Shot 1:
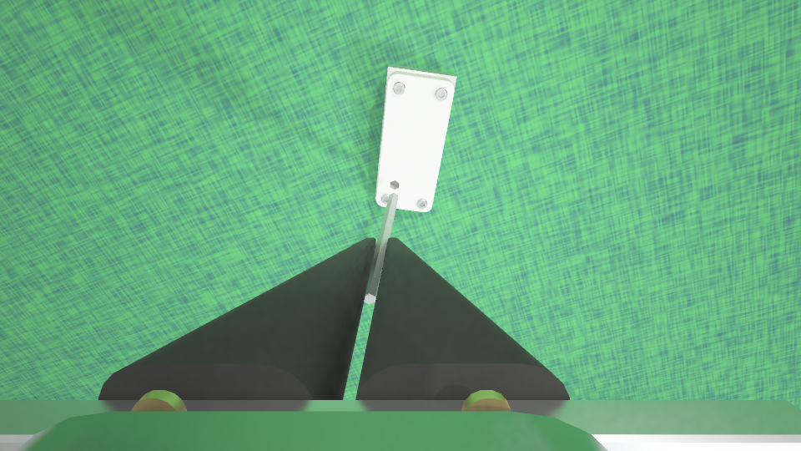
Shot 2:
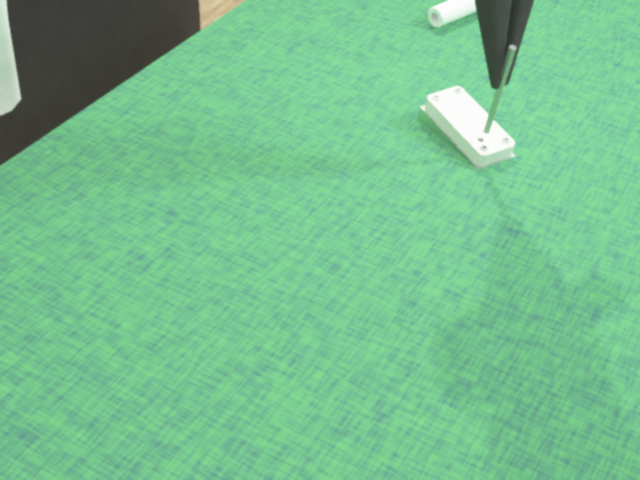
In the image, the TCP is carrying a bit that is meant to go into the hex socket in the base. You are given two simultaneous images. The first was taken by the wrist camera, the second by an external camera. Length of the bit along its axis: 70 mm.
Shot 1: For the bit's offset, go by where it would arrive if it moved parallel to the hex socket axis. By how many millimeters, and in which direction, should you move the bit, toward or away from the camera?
2.3 mm toward the camera
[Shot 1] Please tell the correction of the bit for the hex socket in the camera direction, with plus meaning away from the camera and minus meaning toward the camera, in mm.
-2.3 mm
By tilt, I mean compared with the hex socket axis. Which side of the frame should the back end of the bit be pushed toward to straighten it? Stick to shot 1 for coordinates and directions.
Right
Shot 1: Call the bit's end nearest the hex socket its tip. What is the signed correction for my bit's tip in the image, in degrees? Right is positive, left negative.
-2°
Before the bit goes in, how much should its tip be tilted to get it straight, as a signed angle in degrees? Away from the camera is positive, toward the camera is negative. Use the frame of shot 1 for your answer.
+2°
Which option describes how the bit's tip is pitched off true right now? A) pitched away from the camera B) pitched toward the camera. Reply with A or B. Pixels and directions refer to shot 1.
B
